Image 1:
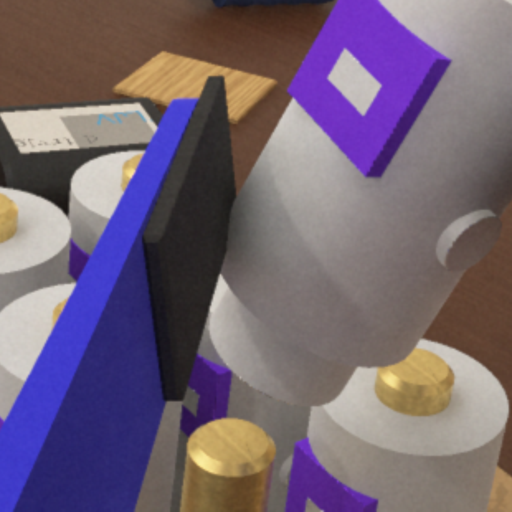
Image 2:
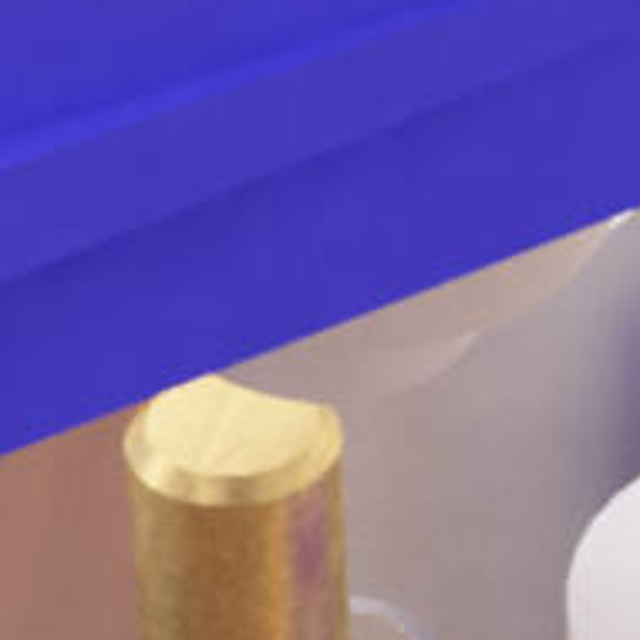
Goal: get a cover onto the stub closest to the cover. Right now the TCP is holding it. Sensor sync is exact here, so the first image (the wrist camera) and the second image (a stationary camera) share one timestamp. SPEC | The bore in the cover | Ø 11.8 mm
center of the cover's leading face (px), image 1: [276, 353]
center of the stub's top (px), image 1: [232, 440]
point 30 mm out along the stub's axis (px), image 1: [260, 230]
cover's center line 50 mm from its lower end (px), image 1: [480, 19]
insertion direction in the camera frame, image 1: [-0.16, 0.92, 0.37]
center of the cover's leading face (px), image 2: [307, 250]
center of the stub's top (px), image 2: [232, 422]
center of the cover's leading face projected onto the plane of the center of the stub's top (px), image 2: [317, 443]
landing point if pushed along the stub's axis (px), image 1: [265, 431]
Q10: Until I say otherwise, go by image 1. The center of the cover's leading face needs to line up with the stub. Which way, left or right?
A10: left
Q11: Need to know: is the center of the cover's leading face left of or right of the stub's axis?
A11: right
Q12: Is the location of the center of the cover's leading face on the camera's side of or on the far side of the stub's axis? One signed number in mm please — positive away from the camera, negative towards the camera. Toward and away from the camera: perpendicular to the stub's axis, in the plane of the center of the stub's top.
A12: 2.6
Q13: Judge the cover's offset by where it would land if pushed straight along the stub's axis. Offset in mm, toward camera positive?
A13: -2.6 mm
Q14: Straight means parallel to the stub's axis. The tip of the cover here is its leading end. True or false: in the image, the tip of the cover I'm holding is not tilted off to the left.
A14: False
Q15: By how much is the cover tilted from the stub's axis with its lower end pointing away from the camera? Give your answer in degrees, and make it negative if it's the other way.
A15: 1
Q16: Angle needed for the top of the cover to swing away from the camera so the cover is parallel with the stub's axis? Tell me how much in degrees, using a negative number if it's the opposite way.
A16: 1
